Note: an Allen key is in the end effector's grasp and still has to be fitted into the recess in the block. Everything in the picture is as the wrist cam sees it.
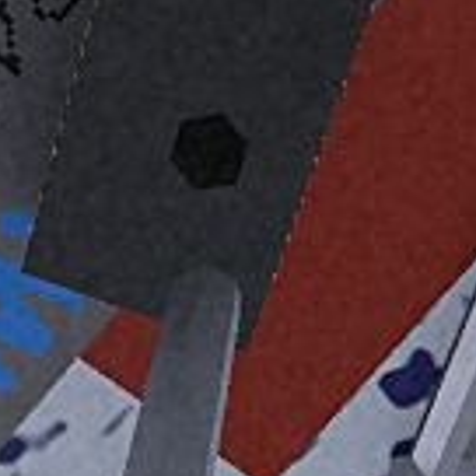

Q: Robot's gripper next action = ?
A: Turn the Allen key 20° clockwise, as seen from its tail end. Move the Allen key 2.7 mm to the left and 7.9 mm nearer to the camera. Then slide it straight in.

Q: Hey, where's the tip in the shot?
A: (206, 297)

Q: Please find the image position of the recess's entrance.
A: (209, 152)

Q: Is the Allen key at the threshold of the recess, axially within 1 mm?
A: no

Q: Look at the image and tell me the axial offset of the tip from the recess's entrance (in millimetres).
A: 11.5 mm

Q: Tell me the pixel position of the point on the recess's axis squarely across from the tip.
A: (197, 195)

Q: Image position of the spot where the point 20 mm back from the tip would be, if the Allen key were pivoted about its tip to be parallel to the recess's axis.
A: (183, 395)

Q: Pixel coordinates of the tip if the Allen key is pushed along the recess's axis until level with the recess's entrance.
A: (217, 249)
